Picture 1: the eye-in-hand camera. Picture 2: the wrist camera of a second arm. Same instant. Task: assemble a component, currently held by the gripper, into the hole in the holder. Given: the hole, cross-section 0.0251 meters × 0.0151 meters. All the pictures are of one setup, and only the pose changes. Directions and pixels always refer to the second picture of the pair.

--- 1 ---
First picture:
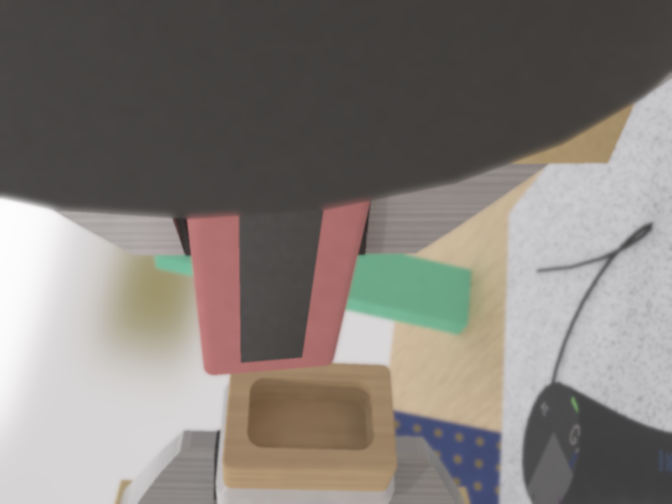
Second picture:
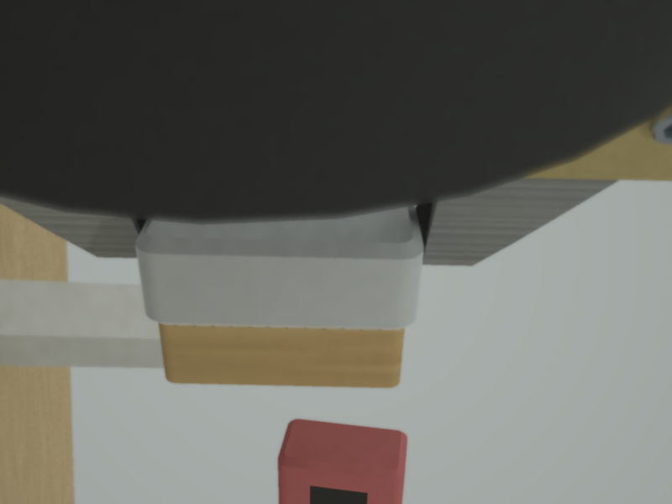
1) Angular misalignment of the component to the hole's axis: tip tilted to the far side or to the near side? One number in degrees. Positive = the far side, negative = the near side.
2.5
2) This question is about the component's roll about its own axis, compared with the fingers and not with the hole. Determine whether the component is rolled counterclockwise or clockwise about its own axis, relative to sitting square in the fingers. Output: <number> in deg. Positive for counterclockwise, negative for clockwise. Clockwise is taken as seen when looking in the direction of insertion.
7.6
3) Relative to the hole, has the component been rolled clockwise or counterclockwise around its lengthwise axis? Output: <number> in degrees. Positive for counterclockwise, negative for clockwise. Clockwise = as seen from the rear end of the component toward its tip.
7.8
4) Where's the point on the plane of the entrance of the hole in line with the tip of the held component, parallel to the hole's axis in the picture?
(348, 332)
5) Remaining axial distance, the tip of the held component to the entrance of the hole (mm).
24 mm

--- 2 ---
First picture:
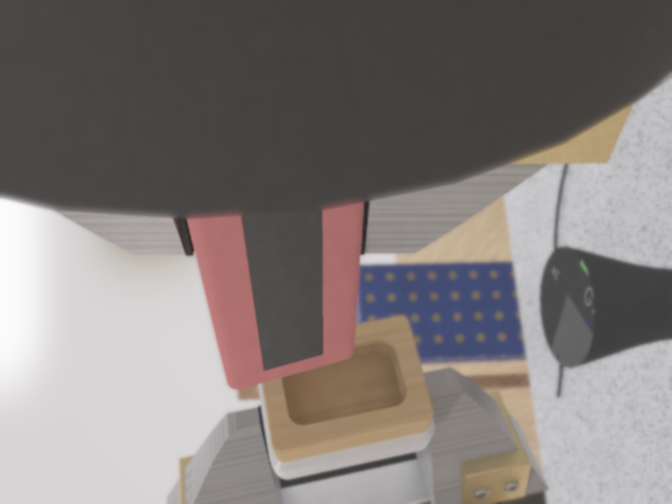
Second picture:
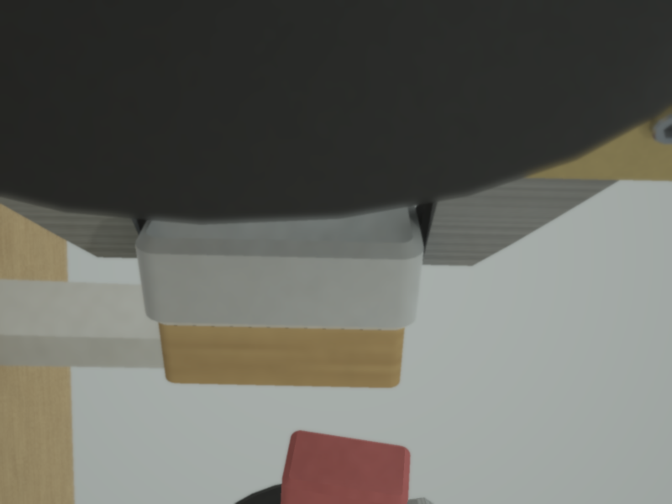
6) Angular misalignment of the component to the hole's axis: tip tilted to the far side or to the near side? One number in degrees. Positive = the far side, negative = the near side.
-10.4
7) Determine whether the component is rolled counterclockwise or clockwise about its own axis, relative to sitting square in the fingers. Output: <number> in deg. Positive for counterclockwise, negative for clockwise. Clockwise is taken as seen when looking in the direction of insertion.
17.2
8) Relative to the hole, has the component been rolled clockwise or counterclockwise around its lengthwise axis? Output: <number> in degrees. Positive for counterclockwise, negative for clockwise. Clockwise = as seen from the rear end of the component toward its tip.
6.3
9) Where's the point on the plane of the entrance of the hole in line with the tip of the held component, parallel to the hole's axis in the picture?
(353, 339)
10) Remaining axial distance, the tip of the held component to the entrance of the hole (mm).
27 mm
